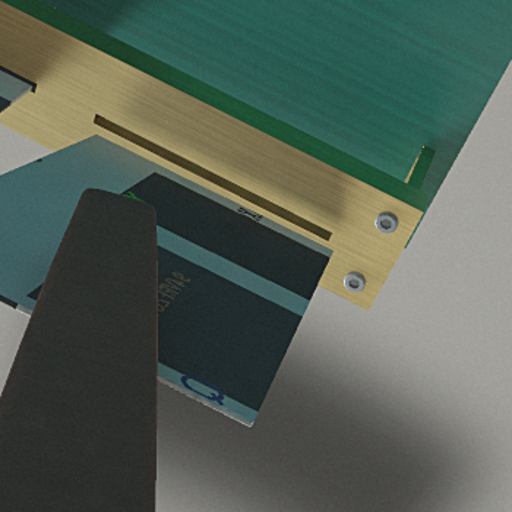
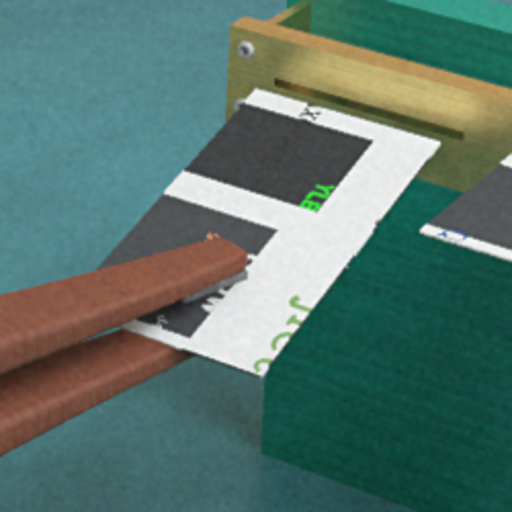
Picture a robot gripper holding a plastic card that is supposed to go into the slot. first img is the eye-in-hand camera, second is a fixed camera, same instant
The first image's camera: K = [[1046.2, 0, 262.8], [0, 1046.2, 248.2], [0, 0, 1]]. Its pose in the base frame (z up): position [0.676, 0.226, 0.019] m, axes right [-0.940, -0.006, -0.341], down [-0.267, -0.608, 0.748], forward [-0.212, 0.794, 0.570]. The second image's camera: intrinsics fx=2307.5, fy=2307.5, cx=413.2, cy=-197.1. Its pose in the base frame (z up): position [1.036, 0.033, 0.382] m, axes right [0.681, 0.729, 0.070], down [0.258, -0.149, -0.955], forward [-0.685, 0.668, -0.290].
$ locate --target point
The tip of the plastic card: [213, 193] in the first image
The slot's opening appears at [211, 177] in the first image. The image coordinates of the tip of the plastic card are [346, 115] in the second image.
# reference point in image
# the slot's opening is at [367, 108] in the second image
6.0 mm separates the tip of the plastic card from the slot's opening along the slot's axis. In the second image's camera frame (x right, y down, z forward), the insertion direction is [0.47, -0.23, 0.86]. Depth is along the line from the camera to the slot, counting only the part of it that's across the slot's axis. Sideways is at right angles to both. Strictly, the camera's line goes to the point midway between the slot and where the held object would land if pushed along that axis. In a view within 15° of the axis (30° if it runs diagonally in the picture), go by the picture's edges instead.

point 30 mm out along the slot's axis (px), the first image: [156, 247]
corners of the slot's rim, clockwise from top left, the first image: [95, 113], [332, 232], [328, 241], [93, 122]
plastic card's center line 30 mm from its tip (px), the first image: [175, 227]
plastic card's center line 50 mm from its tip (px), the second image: [243, 240]
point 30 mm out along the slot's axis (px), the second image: [307, 150]
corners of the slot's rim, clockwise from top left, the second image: [274, 77], [463, 132], [463, 140], [274, 86]
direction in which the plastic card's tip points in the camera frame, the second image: [0.47, -0.50, 0.73]
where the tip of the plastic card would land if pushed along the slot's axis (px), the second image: [357, 107]
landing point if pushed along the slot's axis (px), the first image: [223, 180]

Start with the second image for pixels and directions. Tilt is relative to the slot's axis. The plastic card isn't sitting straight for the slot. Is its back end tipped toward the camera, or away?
Away

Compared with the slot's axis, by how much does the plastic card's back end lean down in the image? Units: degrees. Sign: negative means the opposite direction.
12

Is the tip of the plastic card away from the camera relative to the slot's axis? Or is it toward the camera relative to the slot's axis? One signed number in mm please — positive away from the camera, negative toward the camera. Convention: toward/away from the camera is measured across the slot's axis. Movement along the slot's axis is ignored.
2

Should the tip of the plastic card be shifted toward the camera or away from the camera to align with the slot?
toward
